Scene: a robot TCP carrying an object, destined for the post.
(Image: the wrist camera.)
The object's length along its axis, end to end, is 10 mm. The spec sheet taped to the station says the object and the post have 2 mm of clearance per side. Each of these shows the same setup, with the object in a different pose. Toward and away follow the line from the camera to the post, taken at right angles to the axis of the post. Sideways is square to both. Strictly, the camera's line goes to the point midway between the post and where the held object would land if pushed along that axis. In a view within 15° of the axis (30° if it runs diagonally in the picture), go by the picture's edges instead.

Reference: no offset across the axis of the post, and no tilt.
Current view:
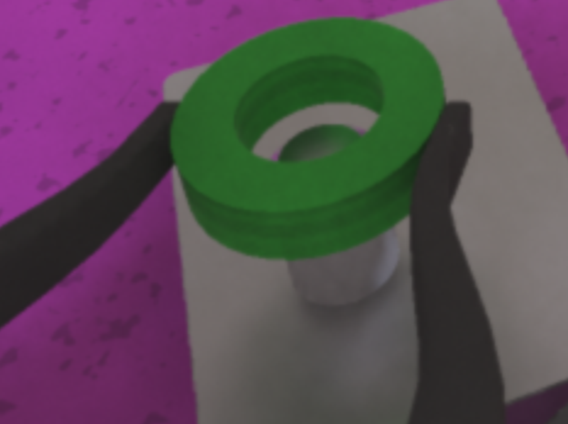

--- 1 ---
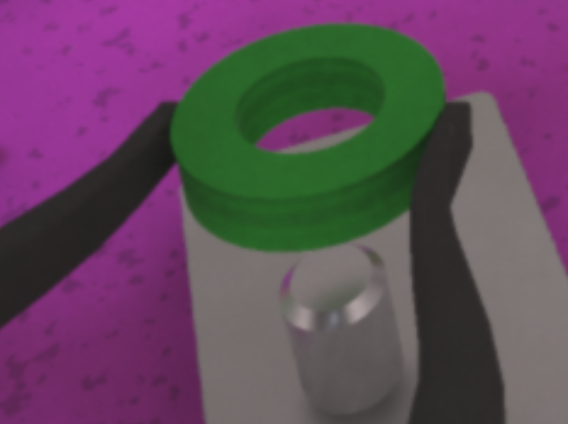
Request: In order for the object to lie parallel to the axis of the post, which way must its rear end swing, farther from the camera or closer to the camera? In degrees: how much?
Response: Closer, 4 degrees

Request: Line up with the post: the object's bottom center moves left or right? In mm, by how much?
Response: Left, 2 mm

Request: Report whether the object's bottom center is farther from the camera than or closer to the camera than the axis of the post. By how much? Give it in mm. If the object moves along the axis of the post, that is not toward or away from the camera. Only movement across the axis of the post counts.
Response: Closer, 1 mm

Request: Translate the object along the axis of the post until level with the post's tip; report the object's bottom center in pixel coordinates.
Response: [347, 277]

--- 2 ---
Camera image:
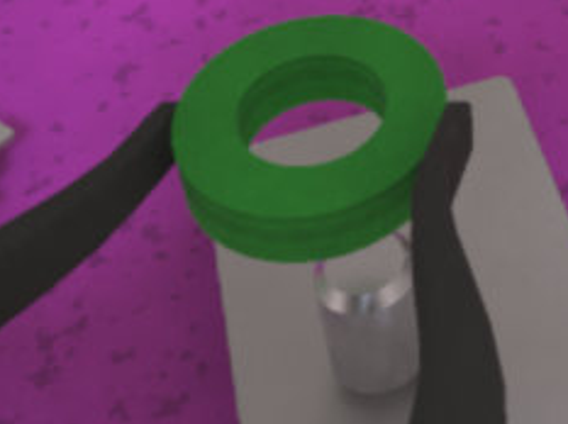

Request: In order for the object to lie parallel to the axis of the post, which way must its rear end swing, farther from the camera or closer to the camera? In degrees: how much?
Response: Farther, 2 degrees

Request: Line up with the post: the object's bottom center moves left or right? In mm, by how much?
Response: Right, 4 mm

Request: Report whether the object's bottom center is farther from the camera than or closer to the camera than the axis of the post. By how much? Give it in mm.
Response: Closer, 2 mm

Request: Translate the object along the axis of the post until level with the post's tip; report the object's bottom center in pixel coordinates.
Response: [343, 276]

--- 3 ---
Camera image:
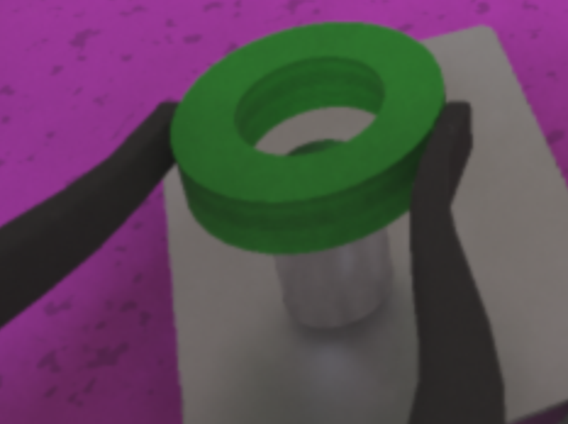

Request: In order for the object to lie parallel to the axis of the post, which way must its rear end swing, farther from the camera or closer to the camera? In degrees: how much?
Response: 0 degrees

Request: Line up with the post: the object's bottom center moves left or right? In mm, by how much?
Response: Left, 1 mm

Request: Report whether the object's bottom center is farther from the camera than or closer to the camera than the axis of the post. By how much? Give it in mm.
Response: Farther, 2 mm

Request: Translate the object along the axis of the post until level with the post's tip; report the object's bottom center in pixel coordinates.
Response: [321, 159]

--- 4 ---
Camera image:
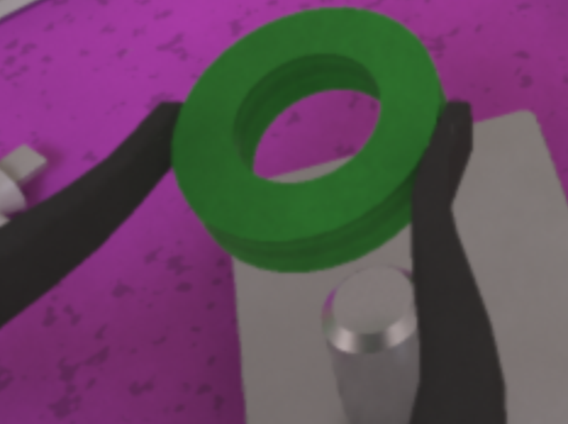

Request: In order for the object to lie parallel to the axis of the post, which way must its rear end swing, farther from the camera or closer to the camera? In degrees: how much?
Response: Farther, 11 degrees

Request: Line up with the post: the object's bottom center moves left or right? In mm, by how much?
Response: Right, 2 mm

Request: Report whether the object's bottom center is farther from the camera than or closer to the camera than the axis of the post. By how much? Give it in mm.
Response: Farther, 2 mm

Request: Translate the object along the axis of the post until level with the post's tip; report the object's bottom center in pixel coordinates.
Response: [357, 292]

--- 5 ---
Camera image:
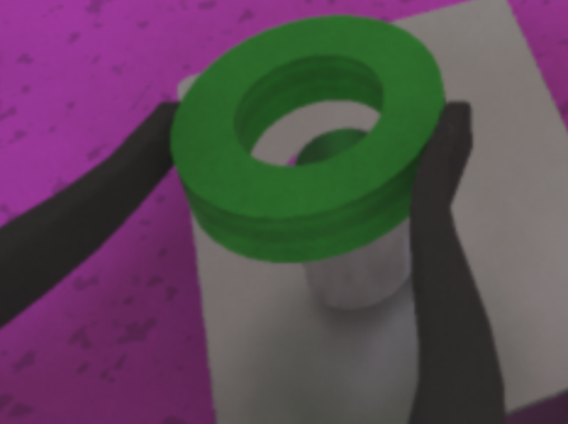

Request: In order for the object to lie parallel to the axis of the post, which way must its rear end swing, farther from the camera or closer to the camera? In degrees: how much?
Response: Farther, 2 degrees

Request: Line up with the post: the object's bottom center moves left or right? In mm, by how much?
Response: Right, 2 mm

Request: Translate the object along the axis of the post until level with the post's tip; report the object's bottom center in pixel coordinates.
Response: [323, 160]

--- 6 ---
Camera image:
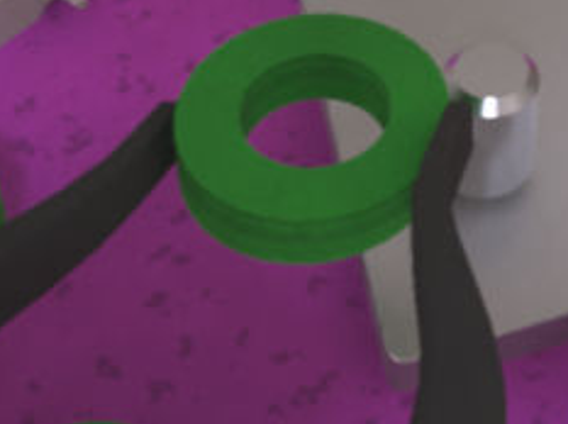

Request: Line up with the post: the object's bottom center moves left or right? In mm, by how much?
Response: Right, 26 mm

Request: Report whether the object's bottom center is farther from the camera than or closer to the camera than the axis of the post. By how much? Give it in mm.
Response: Closer, 22 mm

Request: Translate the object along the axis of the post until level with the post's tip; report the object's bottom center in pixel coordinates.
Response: [317, 188]

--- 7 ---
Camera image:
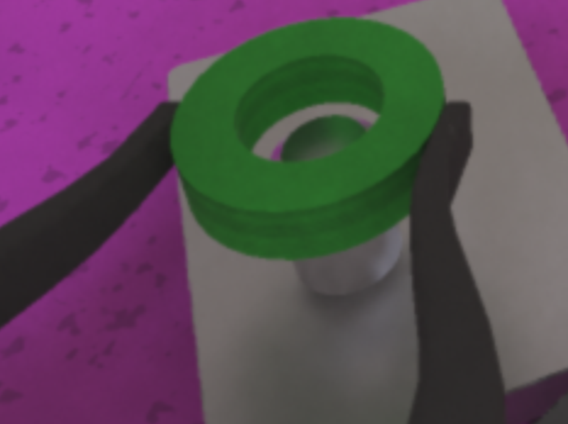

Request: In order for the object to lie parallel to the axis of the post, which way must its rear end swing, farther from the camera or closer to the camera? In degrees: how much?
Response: 0 degrees

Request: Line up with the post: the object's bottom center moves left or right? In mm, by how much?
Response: Right, 1 mm

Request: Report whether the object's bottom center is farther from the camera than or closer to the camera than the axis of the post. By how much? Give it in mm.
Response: Closer, 2 mm

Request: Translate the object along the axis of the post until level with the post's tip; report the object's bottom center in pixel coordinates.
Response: [321, 155]
